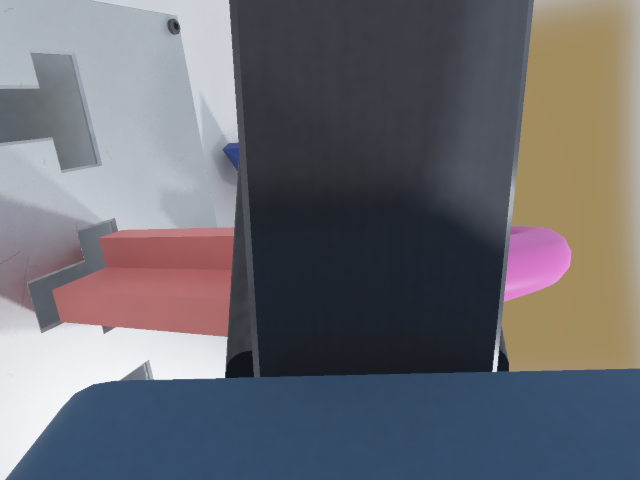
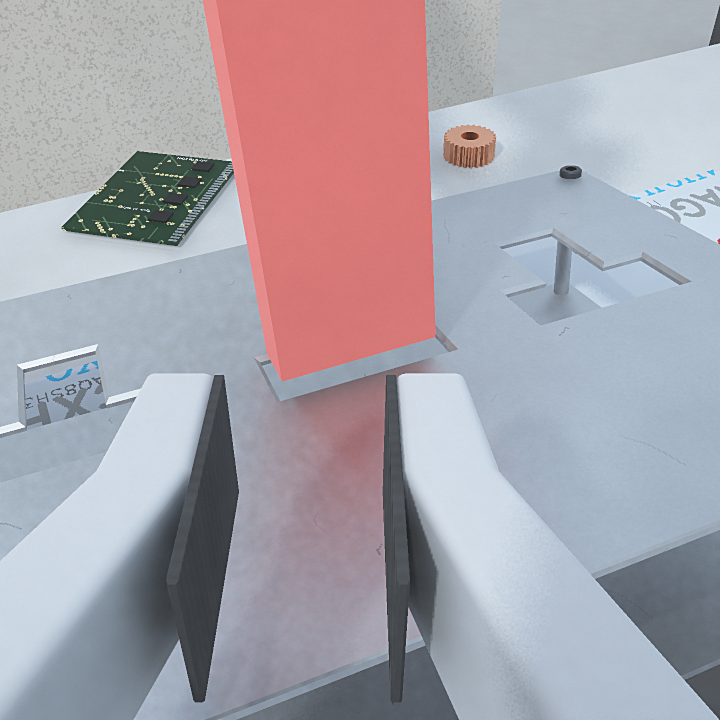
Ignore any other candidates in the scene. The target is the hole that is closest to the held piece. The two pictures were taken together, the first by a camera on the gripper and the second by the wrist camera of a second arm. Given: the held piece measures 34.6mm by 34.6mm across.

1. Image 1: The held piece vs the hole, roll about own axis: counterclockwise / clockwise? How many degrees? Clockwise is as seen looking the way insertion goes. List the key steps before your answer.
Across its tip, its midline runs from (85, 242) to (108, 330)
Matched to the hole, that would run from (85, 242) to (108, 330)
So it's rolled about 0°
Final answer: 0 degrees

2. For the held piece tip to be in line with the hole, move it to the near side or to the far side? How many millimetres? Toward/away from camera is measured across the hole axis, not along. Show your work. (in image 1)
Image 1: tip at (97, 287), hole at (84, 285)
Image 2: tip at (333, 320), hole at (337, 328)
Let g be the gap along the axis, d the offset away from image 1's camera, and s the offset downward in image 1
s ≈ 0.5 mm
In image 1 it looks 4.1 mm out along the axis: 0.64 g + 0.77 d = 4.1
In image 2 it looks 2.0 mm out along the axis: 0.85 g - 0.52 d + 0.06 s = 2.0
Solving: g = 3.7 mm, d = 2.3 mm
Final answer: near side, 2.3 mm

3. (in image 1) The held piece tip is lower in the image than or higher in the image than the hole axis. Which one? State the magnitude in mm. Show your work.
Tip at (97, 287), hole at (84, 285)
Gap along the axis ≈ 3.7 mm
Pushed straight in, it lands at (90, 287)
Its miss has a component of 1.3 px toward the bottom of the picture
Scale that way ≈ 2.73 px/mm
Offset = 1.3 / 2.73 = 0.5 mm
Final answer: lower, 0.5 mm
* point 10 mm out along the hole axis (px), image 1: (104, 286)
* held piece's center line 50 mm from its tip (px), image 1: (207, 292)
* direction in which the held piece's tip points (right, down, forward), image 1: [-0.91, 0.01, 0.42]
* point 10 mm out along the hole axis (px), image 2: (333, 291)
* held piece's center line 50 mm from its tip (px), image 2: (306, 96)
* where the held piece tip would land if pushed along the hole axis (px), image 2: (334, 334)
